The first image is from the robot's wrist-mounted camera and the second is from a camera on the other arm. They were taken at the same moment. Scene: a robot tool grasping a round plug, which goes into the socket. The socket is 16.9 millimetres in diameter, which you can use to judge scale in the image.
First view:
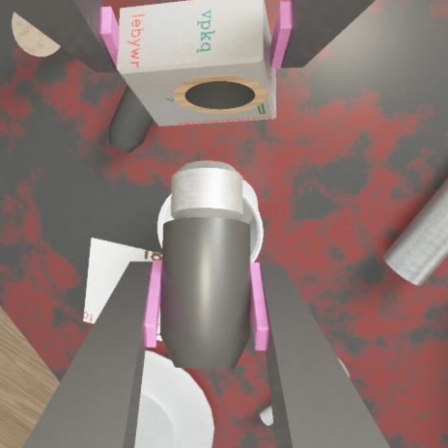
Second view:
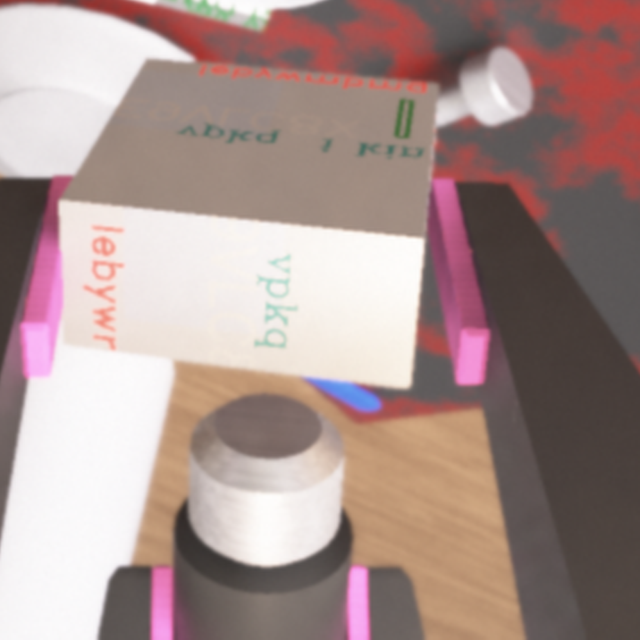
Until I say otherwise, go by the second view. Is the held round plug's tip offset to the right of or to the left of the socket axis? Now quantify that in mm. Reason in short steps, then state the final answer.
Leading end at (267, 425), socket at (301, 284)
Gap along the axis ≈ 17.9 mm
Pushed straight in, it lands at (274, 280)
Its miss has a component of 27.3 px left
Scale that way ≈ 9.76 px/mm
Offset = 27.3 / 9.76 = 2.8 mm
Final answer: 2.8 mm left
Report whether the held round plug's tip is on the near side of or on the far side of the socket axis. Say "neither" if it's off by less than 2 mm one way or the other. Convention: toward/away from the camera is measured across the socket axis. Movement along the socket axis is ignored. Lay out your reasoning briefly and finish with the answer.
The second view: leading end at (267, 425), socket at (301, 284)
The first view: leading end at (207, 168), socket at (219, 95)
Let g be the gap along the axis, d the offset away from the second view's camera, and s the offset to the right in the second view
s ≈ -2.8 mm
In the second view it looks 15.1 mm out along the axis: 0.86 g - 0.51 d - 0.01 s = 15.1
In the first view it looks 16.7 mm out along the axis: 0.92 g + 0.4 d - 0.02 s = 16.7
Solving: g = 17.9 mm, d = 0.6 mm
Final answer: neither
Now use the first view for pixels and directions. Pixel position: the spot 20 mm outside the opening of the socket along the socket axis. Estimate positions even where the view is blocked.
(219, 175)
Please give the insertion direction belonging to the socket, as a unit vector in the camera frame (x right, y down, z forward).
[0.03, -0.97, 0.23]
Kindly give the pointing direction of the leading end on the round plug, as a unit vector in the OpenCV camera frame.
[0.03, -0.97, 0.23]
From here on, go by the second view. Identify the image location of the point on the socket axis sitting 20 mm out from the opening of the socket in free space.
(292, 445)
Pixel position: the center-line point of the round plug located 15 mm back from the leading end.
(262, 536)
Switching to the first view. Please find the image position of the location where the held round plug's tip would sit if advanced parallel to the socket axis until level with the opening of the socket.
(208, 97)
